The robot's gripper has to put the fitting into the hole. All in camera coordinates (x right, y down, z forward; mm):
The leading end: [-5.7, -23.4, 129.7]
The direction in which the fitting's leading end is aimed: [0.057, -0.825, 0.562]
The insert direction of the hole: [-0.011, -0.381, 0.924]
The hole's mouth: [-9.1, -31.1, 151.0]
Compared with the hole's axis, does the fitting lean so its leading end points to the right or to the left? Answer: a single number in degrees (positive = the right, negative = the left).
4

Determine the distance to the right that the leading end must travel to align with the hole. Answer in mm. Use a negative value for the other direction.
-3.1

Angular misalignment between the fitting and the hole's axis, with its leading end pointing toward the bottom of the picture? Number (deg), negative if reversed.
-33

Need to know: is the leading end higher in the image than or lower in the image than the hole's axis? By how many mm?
0.9 mm higher
